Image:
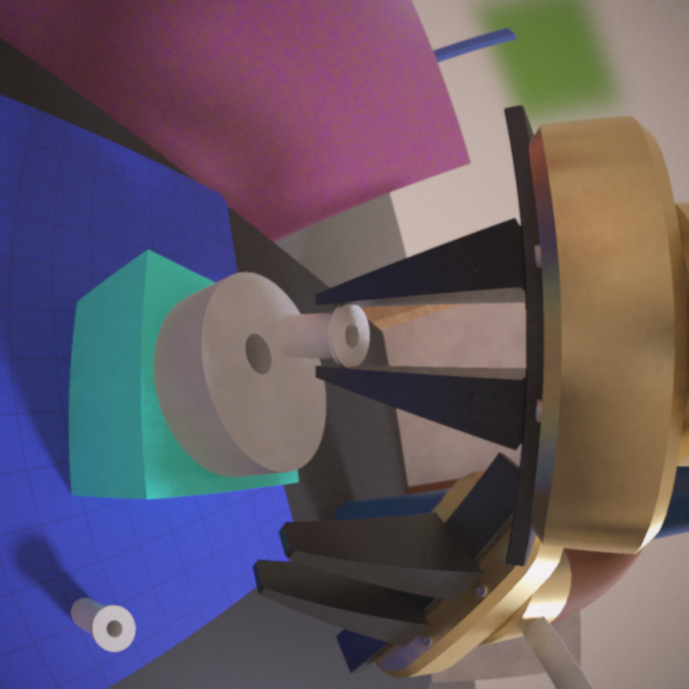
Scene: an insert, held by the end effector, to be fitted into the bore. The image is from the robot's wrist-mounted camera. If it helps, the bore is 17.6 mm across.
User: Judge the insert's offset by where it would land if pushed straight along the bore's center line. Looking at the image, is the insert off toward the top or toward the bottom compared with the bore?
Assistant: It's off toward the top of the image.
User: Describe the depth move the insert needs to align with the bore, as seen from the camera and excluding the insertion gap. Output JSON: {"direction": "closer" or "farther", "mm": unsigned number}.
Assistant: {"direction": "farther", "mm": 1.6}
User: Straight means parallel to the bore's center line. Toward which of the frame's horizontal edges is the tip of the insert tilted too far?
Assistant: Toward the top edge
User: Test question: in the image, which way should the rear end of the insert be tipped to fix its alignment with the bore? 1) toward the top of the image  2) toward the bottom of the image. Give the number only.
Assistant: 1
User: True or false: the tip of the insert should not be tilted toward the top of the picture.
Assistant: True
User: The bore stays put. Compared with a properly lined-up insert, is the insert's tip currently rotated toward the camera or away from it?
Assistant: The tip is rotated 15.6° away from the camera.
